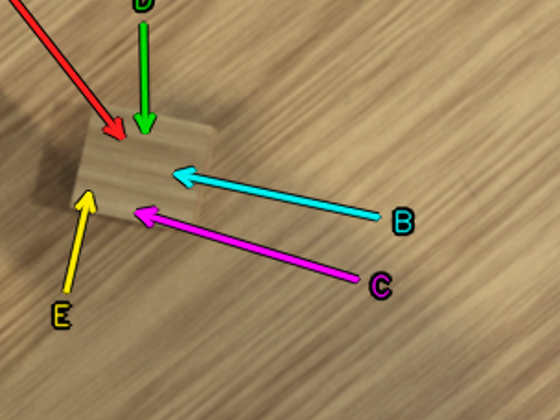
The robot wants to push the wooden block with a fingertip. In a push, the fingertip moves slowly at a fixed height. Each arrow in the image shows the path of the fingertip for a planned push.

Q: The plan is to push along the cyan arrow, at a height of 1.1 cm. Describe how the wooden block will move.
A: It slides along with almost no turn.

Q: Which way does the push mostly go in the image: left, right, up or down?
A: left

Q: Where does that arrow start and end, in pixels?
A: From [377, 217] to [177, 174]
